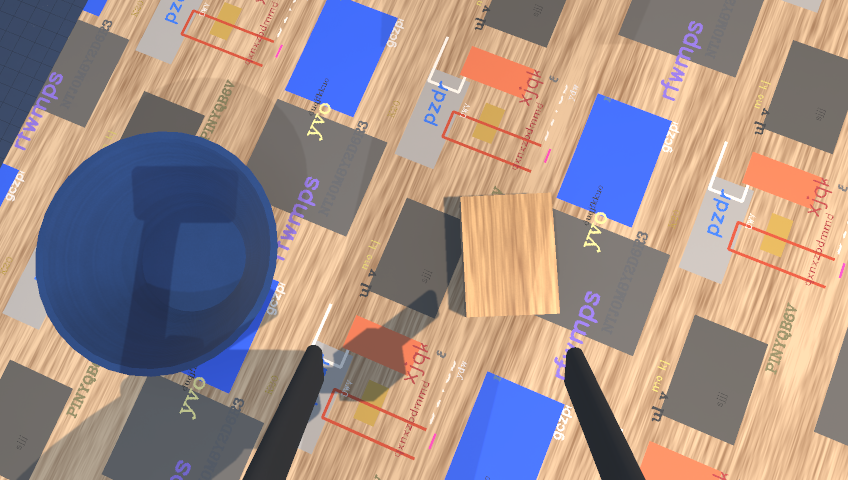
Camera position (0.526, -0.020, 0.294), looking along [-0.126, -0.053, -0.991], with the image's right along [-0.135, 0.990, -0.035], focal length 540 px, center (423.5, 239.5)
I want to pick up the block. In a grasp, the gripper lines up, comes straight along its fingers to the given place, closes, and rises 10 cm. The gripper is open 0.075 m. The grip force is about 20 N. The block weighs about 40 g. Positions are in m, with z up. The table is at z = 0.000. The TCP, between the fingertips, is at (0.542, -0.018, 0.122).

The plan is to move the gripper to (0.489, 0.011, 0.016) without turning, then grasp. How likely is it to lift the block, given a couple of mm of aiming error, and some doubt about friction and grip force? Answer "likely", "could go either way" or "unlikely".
likely

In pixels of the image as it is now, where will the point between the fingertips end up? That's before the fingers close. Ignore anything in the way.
(511, 248)

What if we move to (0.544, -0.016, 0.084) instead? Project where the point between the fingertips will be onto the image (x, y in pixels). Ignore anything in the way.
(447, 359)
